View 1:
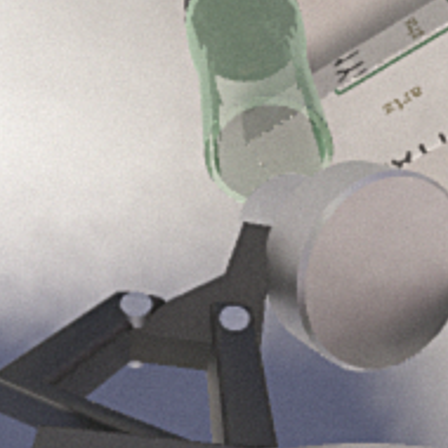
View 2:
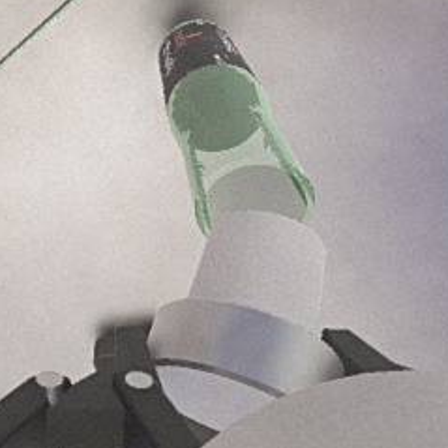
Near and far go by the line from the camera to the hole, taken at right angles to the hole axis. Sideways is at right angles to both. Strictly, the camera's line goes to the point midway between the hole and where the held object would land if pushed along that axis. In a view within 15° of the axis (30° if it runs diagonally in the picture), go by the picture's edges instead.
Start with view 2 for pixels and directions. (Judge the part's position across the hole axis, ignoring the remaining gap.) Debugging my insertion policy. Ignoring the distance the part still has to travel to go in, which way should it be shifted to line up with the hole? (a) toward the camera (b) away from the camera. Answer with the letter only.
b
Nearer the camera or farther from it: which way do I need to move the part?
Farther from it.
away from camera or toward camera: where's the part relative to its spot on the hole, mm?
toward camera, 5.1 mm
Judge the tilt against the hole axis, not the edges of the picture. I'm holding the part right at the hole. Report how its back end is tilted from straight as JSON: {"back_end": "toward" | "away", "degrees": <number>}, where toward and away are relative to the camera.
{"back_end": "away", "degrees": 18}
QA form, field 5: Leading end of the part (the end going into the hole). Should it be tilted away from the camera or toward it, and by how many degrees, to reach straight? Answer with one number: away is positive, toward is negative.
18°
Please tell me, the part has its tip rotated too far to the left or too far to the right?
Too far to the right.
